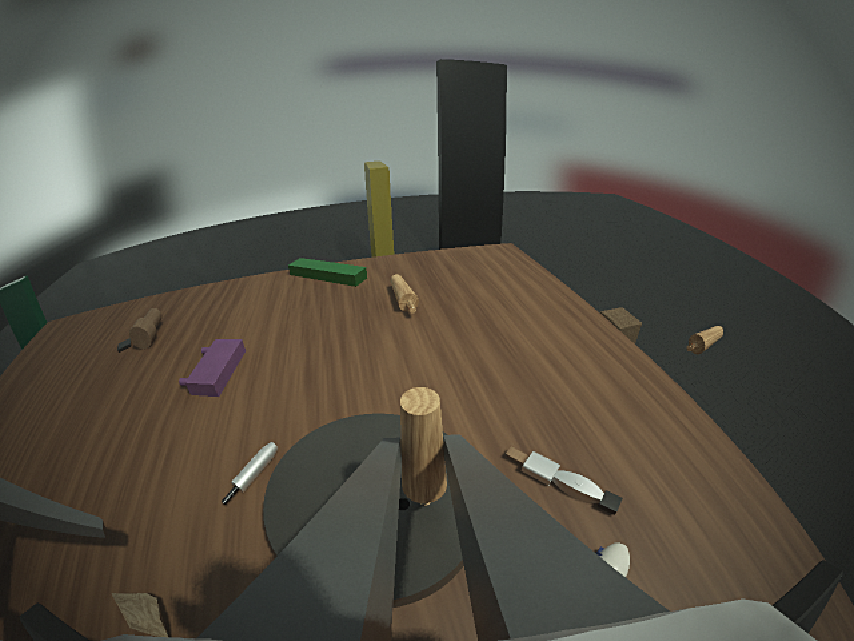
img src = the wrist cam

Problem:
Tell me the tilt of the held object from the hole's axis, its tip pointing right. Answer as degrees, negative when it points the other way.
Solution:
0
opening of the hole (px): [402, 504]
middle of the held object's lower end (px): [425, 500]
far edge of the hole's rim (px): [402, 498]
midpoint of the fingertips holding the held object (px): [422, 446]
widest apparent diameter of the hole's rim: 14 px
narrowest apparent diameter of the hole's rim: 12 px
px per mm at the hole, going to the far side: 1.7
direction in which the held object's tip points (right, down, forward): [0.02, 0.85, 0.53]
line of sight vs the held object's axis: 28°
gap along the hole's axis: 2.3 mm
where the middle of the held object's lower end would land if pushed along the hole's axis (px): [425, 502]
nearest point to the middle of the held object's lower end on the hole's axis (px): [402, 501]
